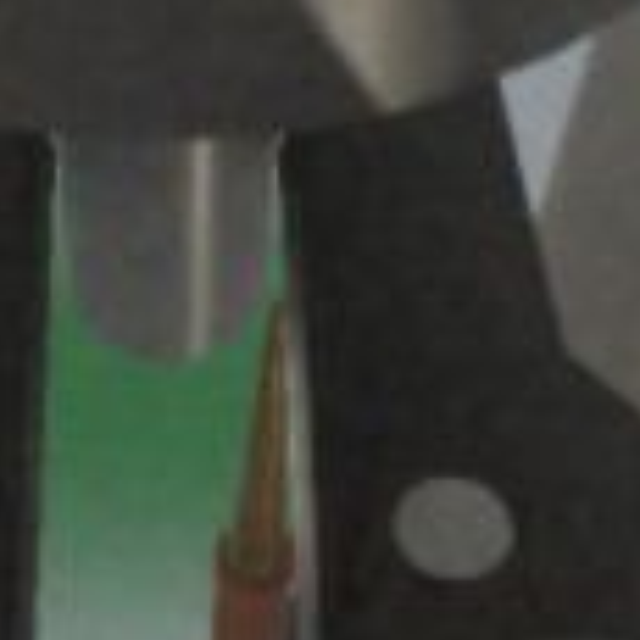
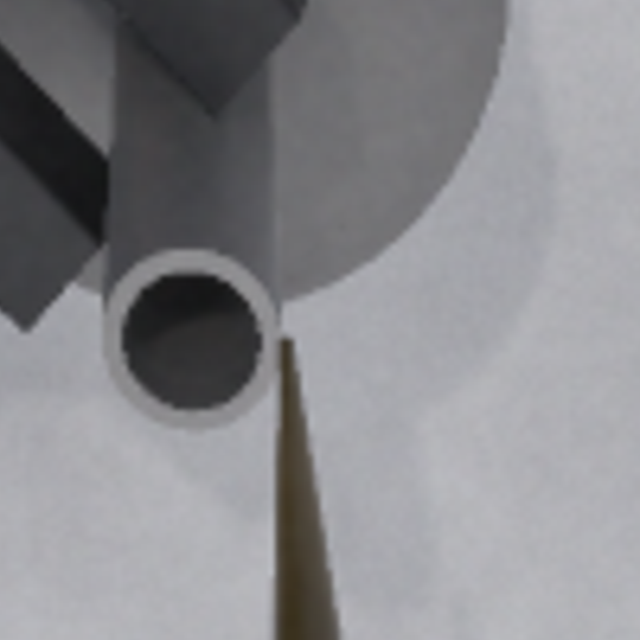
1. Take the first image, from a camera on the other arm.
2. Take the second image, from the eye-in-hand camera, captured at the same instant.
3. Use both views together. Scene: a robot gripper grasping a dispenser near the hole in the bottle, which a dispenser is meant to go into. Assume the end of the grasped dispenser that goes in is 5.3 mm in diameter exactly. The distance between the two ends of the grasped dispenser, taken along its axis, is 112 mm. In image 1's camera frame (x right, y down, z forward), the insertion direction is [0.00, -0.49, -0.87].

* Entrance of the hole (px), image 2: [191, 342]
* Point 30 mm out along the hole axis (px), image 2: [190, 581]
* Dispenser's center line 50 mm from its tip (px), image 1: [255, 562]
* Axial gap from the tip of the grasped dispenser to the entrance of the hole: 8 mm
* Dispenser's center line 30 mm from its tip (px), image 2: [304, 600]
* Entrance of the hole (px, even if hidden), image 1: [166, 271]
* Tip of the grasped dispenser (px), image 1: [278, 305]
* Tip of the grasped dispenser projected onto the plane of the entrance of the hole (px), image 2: [284, 284]
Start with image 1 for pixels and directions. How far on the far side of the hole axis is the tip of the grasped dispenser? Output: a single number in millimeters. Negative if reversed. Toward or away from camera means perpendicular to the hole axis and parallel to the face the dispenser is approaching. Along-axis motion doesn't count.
2
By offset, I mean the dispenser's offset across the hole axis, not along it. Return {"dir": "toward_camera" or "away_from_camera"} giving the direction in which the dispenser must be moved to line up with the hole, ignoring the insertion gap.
{"dir": "toward_camera"}
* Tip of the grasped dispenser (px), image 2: [286, 344]
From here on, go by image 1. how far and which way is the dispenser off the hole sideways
7 mm right
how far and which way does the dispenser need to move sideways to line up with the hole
7 mm left
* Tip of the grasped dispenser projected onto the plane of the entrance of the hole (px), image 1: [284, 245]
